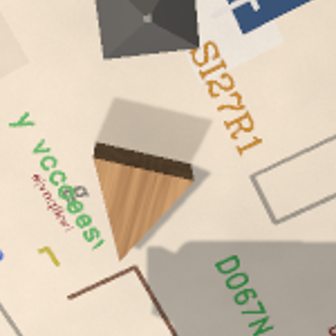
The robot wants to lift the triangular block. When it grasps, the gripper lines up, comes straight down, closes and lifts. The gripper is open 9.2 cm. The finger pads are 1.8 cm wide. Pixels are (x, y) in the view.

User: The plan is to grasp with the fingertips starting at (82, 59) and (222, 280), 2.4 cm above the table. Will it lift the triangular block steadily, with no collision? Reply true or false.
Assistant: false
